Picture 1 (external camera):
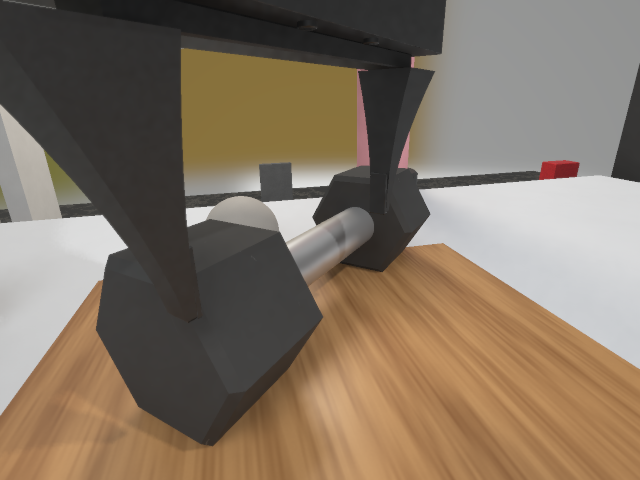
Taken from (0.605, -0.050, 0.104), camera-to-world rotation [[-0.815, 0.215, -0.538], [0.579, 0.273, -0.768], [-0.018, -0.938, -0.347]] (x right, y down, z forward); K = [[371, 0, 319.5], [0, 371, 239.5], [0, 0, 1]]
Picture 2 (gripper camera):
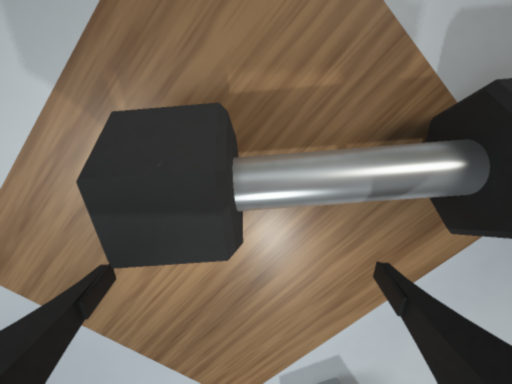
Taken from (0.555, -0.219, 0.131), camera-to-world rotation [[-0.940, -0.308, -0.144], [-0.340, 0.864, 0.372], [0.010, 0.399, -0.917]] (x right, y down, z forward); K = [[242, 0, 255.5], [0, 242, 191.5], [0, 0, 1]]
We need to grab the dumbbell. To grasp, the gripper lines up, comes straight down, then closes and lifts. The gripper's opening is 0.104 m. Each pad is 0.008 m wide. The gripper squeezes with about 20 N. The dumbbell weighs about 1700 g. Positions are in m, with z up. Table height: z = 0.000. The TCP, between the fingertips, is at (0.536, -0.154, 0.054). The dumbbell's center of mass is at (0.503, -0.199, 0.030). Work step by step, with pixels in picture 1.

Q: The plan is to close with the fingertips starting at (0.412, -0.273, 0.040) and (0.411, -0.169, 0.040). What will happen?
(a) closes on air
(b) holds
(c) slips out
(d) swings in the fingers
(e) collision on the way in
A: Open fingertips: (356, 186) and (473, 214)
Their height above the table: 0.040 m
Way in: clear.
The fingers overlap it by 0.020 m from their tips.
They meet a corner or a slope.
That's too steep for friction to hold.
Answer: c
